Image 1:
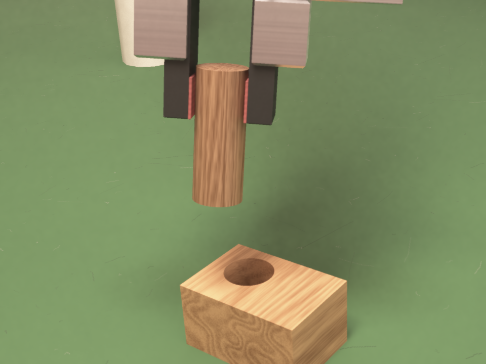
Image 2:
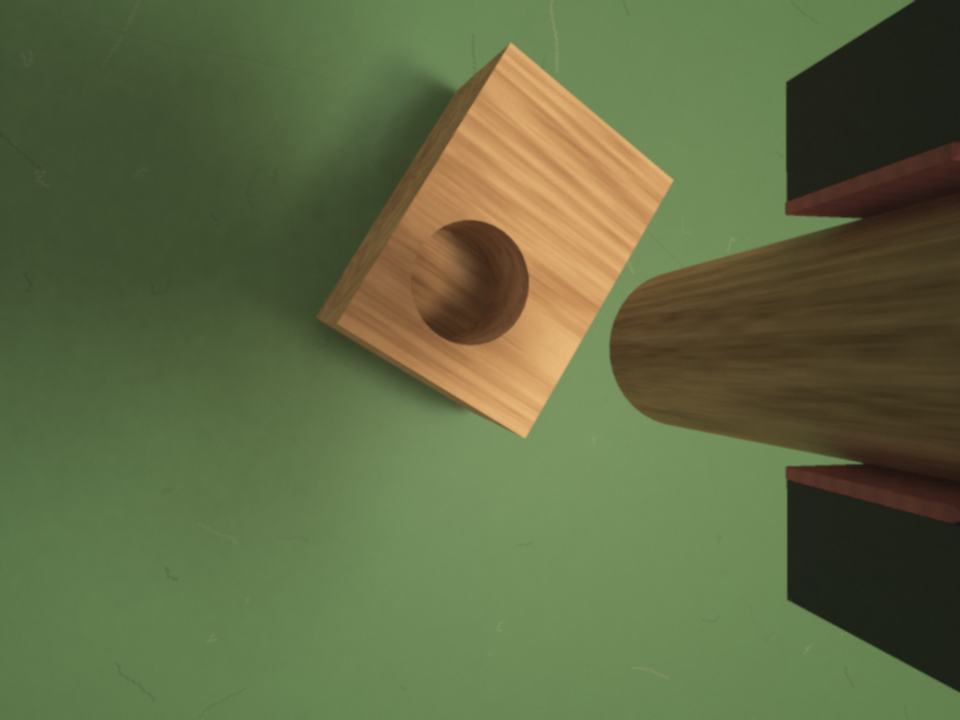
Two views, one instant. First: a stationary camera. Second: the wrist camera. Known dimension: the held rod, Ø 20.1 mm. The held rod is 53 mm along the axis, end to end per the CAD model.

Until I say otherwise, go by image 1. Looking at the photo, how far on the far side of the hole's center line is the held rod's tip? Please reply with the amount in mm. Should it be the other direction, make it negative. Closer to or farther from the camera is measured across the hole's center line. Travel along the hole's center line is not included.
-12.5

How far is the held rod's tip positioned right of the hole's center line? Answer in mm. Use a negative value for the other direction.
-10.9

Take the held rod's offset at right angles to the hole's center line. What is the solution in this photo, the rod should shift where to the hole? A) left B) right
B

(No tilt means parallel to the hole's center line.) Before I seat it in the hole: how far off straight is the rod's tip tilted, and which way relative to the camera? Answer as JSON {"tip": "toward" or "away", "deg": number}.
{"tip": "toward", "deg": 8}
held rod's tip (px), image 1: [217, 198]
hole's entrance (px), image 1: [248, 271]
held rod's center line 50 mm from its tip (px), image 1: [222, 74]
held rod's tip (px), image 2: [682, 348]
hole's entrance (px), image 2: [471, 283]
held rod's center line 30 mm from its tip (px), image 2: [845, 342]
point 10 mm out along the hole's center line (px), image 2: [491, 282]
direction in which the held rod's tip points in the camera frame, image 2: [-0.19, 0.00, 0.98]
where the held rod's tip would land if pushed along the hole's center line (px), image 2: [542, 331]
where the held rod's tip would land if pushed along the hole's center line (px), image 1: [225, 289]

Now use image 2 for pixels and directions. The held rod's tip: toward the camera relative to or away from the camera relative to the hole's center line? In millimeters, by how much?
away, 14.4 mm

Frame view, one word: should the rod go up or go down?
up

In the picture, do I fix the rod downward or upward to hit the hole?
Fix it upward in the picture.
